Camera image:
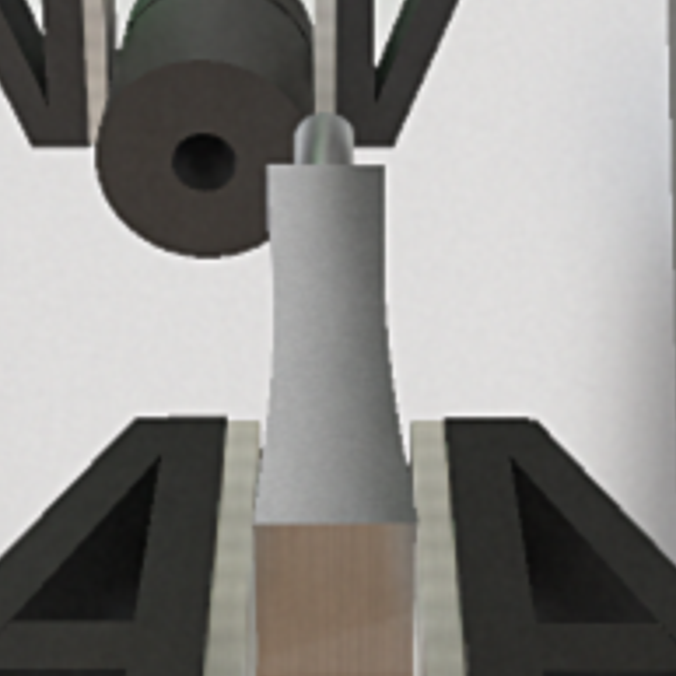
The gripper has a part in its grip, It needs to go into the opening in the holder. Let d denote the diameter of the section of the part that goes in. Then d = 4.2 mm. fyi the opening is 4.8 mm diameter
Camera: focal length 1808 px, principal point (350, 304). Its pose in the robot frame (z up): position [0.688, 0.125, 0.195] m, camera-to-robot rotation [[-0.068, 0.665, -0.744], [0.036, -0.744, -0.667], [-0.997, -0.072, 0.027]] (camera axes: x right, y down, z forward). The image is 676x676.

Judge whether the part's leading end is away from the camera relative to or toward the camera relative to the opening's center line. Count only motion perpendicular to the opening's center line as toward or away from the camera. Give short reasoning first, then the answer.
Tip at (324, 137), opening at (204, 162)
Gap along the axis ≈ 0.7 mm
Pushed straight in, it lands at (324, 133)
Its miss has a component of 37.9 px toward the camera
Scale that way ≈ 12.54 px/mm
Offset = 37.9 / 12.54 = 3.0 mm
=> Toward

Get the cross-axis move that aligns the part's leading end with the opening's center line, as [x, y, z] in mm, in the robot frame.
[1.2, -2.5, 8.6]

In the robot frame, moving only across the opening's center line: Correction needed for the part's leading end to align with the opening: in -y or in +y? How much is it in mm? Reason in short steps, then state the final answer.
Move right ≈ -8.6 mm, along [-0.06, -0.05, -1.00]
Move away from the camera ≈ 3.0 mm, along [0.21, -0.98, 0.04]
y: -8.6 × -0.05 + 3.0 × -0.98 = -2.5 mm
=> 2.5 mm -y

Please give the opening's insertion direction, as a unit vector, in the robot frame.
[-0.97, -0.21, 0.07]

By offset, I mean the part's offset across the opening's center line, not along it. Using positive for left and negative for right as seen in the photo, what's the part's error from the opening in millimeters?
-8.6 mm

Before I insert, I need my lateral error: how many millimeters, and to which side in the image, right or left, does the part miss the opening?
8.6 mm, right

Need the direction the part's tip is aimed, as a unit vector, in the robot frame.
[-0.97, -0.21, 0.08]
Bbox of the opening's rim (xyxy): [171, 133, 236, 191]
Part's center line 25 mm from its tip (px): (328, 310)
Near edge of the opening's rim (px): (205, 132)
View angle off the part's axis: 24 deg
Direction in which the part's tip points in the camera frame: [-0.02, -0.50, 0.87]
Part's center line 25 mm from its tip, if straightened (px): (324, 310)
